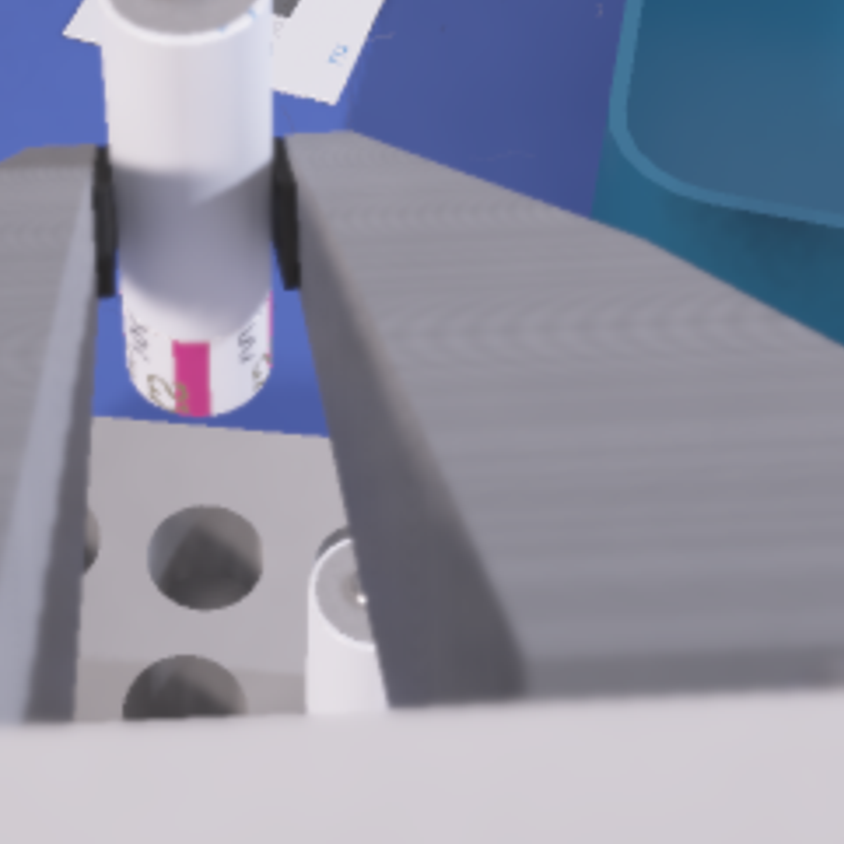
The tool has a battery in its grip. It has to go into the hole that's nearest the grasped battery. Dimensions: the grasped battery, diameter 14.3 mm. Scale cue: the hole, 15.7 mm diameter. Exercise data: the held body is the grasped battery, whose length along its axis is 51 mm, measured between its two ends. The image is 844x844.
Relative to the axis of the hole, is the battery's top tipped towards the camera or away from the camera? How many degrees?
0 deg
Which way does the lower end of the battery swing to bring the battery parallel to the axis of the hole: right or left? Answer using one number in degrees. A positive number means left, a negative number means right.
0
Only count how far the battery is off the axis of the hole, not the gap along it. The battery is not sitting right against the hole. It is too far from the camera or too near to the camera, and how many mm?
Too near to the camera, by 0.9 mm.
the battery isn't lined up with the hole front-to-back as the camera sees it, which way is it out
forward, toward the camera
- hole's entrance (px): (185, 713)
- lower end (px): (199, 358)
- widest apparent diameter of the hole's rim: 126 px
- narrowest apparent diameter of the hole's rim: 119 px
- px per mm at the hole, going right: 8.0
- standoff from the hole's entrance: 72.5 mm
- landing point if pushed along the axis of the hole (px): (213, 719)
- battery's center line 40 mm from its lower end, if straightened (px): (188, 68)
